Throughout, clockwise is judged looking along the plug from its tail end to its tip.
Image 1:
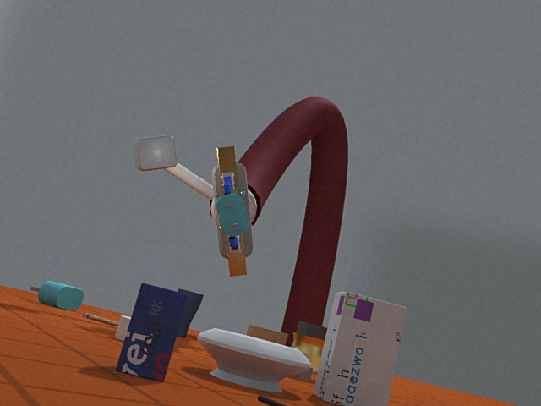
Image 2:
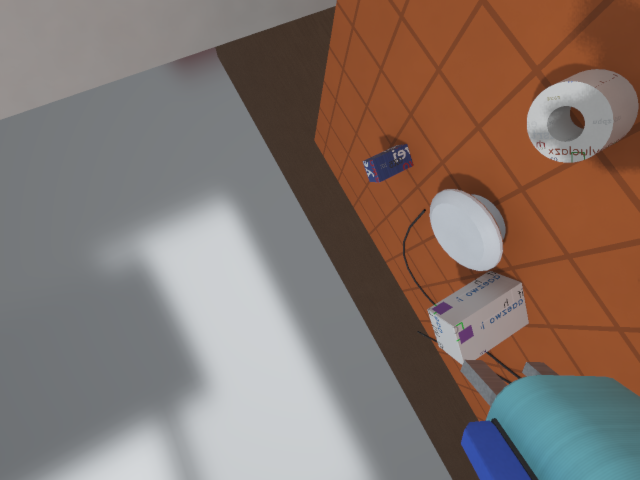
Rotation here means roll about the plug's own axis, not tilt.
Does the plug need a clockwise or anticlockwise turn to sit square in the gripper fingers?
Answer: Anticlockwise
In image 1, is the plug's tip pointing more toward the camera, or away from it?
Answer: Toward
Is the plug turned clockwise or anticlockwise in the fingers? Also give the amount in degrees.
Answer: Clockwise, 10°
